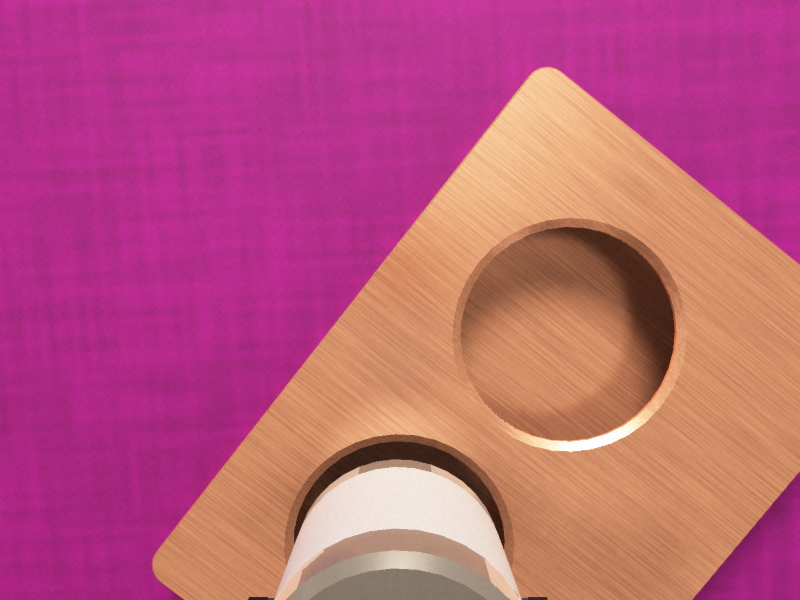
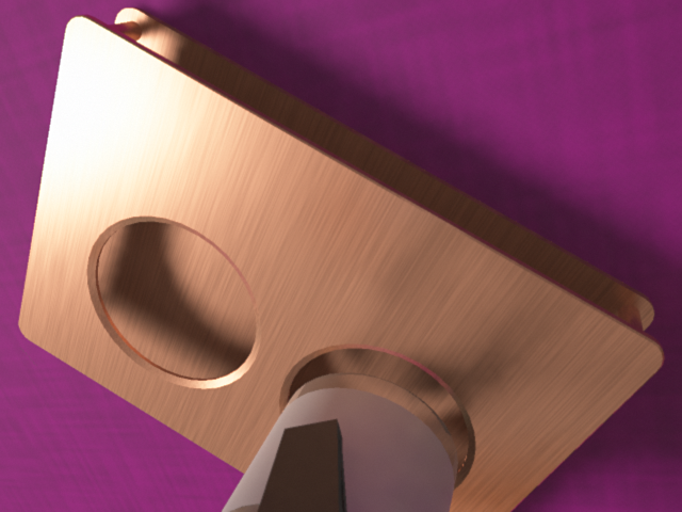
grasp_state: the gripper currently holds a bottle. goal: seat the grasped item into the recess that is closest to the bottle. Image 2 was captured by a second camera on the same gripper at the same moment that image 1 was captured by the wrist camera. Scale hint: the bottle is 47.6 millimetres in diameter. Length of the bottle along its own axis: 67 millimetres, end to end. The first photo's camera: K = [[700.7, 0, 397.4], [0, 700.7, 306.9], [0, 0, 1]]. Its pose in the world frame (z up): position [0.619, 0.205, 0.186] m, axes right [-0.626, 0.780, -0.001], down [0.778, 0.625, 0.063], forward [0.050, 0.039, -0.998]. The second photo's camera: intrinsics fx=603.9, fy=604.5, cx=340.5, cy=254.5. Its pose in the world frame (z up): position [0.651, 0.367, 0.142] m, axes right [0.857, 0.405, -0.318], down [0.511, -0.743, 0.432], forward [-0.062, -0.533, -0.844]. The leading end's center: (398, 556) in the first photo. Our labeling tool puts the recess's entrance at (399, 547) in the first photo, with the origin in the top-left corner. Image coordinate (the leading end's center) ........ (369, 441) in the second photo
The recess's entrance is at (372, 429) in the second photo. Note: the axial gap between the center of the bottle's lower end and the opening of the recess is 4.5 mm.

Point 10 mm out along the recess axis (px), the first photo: (399, 565)
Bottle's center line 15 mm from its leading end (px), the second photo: (352, 484)
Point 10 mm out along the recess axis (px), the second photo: (362, 455)
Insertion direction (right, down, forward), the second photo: [0.32, -0.43, 0.84]
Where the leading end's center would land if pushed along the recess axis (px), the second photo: (373, 430)
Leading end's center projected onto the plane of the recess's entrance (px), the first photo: (398, 548)

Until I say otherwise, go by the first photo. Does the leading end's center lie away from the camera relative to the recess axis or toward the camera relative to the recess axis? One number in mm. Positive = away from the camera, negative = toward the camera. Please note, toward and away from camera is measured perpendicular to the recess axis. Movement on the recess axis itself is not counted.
0
